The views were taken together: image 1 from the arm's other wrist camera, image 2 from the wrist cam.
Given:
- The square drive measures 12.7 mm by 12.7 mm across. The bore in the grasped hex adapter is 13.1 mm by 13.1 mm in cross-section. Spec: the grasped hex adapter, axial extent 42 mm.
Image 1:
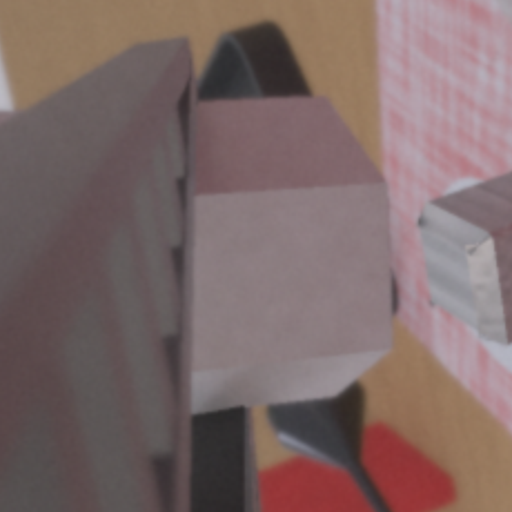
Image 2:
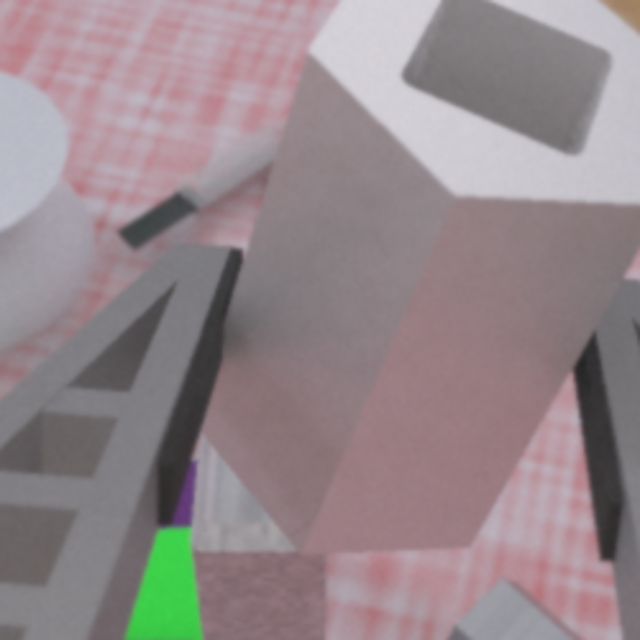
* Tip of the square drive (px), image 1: (448, 278)
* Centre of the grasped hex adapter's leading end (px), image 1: (333, 246)
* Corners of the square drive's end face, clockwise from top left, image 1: (413, 218), (470, 247), (484, 342), (428, 306)
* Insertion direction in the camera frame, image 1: [0.91, -0.28, 0.31]
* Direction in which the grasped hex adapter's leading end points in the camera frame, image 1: [0.95, -0.04, 0.30]
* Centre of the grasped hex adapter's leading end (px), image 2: (357, 423)
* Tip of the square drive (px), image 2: (261, 479)
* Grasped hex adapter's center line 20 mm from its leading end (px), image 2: (422, 274)
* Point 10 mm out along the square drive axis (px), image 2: (258, 421)
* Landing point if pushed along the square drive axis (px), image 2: (354, 498)
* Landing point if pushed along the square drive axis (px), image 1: (446, 205)
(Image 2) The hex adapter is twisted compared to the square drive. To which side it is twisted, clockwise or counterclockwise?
Clockwise
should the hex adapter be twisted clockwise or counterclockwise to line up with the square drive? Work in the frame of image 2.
counterclockwise
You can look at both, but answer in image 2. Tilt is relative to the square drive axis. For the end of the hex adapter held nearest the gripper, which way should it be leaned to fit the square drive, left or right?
left
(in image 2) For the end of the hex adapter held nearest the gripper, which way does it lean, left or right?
right
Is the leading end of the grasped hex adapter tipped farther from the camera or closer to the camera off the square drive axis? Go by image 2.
Closer
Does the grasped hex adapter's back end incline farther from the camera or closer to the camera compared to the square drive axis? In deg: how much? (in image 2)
4 degrees farther
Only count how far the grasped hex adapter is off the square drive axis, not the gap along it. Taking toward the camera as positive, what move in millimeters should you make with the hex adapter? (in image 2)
-2.2 mm
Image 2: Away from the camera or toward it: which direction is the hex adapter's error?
Toward the camera.
